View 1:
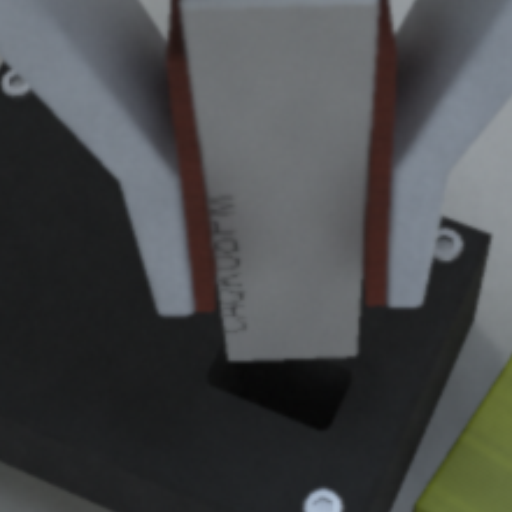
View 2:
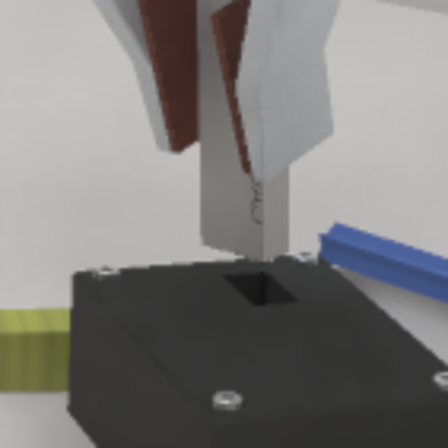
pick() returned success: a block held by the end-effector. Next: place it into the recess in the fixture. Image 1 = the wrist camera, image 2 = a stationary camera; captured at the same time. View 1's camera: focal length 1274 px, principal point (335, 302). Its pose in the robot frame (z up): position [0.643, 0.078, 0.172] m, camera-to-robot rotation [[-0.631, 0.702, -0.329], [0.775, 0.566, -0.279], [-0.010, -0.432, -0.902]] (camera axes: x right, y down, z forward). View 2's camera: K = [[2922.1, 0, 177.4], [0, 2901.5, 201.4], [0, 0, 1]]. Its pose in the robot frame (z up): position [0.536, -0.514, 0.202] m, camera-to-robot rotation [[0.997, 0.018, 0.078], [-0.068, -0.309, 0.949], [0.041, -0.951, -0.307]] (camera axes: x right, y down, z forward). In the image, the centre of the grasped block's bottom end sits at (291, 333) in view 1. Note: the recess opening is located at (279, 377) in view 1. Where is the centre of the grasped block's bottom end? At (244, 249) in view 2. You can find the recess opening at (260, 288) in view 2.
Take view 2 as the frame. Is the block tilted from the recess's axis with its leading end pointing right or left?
right
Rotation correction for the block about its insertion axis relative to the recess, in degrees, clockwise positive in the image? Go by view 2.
+27
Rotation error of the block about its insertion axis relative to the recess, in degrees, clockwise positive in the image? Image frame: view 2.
-27
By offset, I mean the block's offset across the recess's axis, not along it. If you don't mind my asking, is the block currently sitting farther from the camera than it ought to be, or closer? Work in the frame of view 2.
closer
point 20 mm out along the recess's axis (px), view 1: (271, 316)
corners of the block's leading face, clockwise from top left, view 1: (231, 312), (350, 308), (353, 354), (231, 359)
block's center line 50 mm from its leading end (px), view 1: (283, 98)
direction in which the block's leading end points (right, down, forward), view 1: [-0.01, 0.49, 0.87]
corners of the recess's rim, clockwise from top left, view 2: (220, 274), (266, 271), (300, 302), (253, 306)
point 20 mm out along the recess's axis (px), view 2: (265, 193)
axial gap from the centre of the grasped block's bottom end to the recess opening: 8.3 mm
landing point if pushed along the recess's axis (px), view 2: (242, 288)
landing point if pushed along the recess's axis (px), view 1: (294, 357)
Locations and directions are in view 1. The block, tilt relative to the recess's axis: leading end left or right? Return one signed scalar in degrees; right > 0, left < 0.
-2
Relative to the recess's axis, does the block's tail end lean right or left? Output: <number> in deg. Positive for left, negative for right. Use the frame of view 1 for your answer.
-2
